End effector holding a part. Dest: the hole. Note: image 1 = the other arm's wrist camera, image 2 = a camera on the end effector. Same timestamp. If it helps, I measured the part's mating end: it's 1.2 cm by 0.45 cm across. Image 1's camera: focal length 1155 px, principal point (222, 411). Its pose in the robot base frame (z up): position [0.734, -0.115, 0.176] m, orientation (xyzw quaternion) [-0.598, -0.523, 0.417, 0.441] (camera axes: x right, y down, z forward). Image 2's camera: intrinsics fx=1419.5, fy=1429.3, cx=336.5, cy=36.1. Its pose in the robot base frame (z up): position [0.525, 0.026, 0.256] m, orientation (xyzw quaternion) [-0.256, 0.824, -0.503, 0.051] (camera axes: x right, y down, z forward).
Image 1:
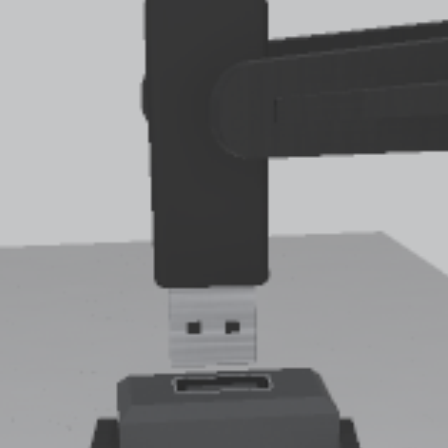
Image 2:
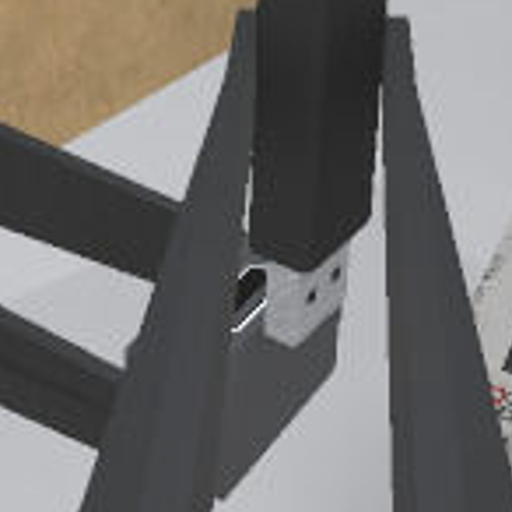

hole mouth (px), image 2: (244, 296)

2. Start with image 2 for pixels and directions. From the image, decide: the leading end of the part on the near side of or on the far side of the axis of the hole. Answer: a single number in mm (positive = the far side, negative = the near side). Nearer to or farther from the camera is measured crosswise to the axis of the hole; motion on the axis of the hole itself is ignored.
-4

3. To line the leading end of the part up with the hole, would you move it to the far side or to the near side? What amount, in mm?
far side, 4 mm

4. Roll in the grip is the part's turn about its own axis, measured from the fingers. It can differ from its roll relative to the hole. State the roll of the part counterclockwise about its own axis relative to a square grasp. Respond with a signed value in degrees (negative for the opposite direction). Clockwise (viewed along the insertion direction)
-31
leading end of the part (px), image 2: (305, 316)

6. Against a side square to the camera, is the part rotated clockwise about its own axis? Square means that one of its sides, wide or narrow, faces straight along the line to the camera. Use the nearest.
yes
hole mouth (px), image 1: (222, 383)

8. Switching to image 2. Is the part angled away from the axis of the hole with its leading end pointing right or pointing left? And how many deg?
0 degrees
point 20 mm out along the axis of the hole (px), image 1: (221, 237)
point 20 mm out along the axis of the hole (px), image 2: (248, 160)
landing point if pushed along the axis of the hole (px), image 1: (213, 362)

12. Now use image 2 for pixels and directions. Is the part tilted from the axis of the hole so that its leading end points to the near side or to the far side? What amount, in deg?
near side, 1 degree
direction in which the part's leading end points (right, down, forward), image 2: [-0.06, 0.89, 0.44]
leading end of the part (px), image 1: (213, 360)

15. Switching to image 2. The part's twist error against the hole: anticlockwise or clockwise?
The twist error is clockwise.

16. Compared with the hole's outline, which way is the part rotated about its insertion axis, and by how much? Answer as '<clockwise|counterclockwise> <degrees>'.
clockwise 3
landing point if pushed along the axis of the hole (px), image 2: (305, 318)
